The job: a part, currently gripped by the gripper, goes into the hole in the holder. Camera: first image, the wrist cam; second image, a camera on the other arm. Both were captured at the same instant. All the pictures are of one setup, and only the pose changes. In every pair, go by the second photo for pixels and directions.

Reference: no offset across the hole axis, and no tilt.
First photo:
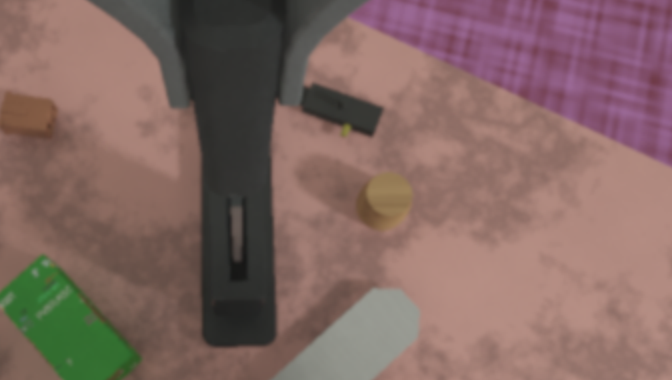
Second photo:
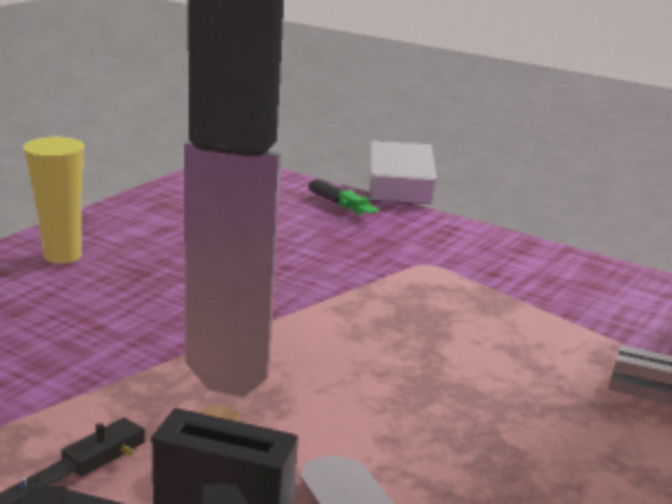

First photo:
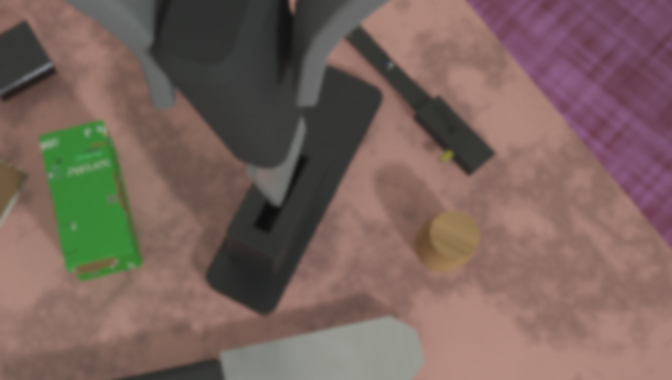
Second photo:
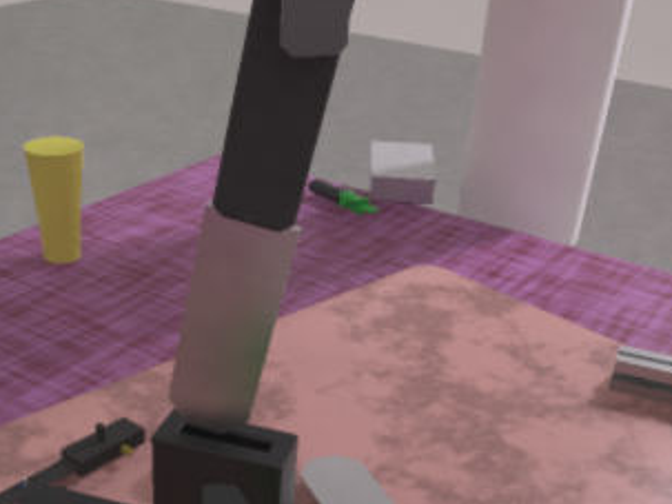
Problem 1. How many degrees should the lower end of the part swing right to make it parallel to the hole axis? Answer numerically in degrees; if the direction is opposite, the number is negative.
10

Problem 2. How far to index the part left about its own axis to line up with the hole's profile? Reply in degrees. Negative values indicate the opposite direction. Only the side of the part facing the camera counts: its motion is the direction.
8

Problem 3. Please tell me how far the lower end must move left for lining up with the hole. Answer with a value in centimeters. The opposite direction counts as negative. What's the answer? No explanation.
-0.62

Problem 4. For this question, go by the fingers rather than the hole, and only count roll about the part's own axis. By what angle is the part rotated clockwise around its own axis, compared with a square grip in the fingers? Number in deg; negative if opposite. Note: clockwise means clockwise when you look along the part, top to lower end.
20
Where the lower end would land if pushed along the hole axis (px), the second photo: (204, 431)
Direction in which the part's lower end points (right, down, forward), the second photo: [-0.19, 0.75, 0.63]

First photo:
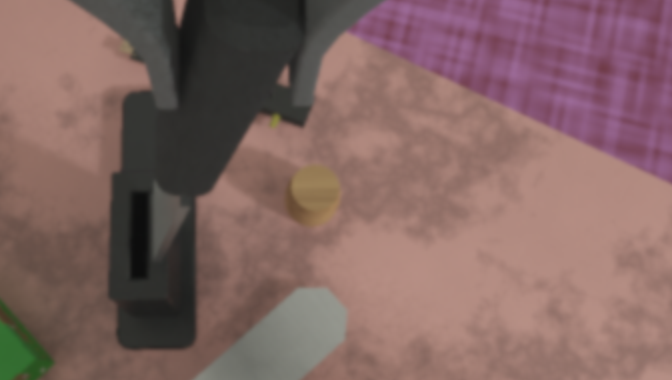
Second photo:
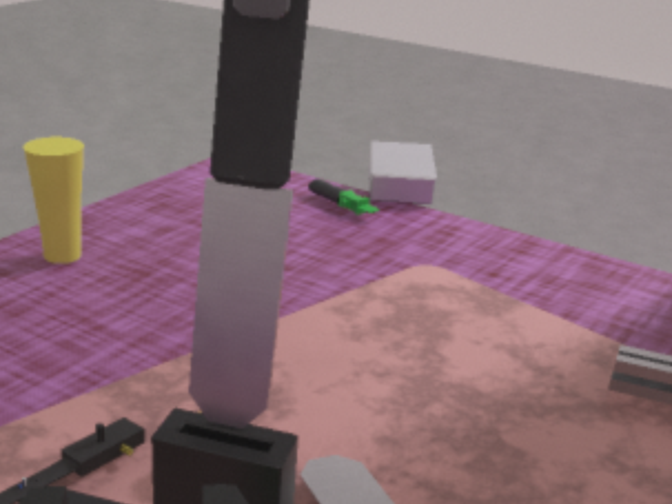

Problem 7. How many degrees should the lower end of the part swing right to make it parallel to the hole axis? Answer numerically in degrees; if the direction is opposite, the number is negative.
4

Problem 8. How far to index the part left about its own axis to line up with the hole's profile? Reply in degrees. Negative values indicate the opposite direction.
0

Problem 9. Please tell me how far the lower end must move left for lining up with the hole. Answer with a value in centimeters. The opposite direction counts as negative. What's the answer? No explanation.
0.02

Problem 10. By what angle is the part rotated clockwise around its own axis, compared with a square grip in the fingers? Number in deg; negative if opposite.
0
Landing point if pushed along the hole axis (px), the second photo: (225, 426)
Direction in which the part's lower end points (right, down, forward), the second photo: [-0.09, 0.92, 0.38]
